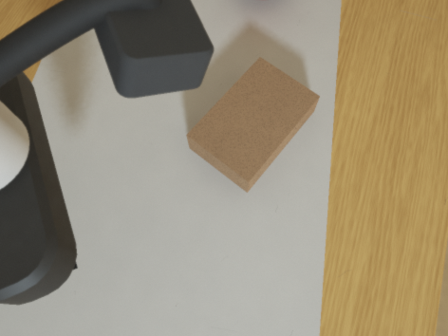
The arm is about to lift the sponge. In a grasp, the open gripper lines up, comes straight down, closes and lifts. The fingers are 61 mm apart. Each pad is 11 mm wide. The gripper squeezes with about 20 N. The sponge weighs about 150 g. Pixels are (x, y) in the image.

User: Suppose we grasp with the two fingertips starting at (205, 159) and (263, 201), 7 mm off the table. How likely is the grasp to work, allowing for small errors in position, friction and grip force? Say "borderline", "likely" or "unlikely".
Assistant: unlikely
